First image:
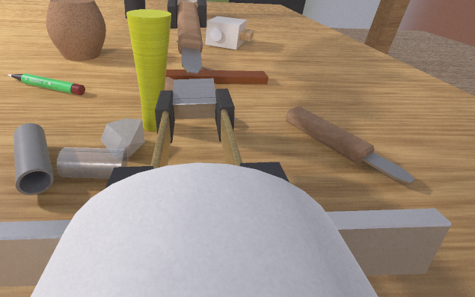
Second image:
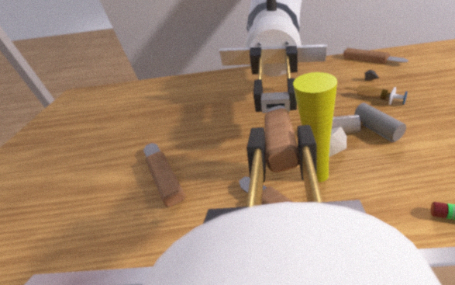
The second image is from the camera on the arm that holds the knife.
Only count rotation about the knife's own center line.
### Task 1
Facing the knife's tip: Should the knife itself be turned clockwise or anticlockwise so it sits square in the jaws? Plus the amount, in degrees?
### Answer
Anticlockwise, 13°
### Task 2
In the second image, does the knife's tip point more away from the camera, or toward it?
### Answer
Away
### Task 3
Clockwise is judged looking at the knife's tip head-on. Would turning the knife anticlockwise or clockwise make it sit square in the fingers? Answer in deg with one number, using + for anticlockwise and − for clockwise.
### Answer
13
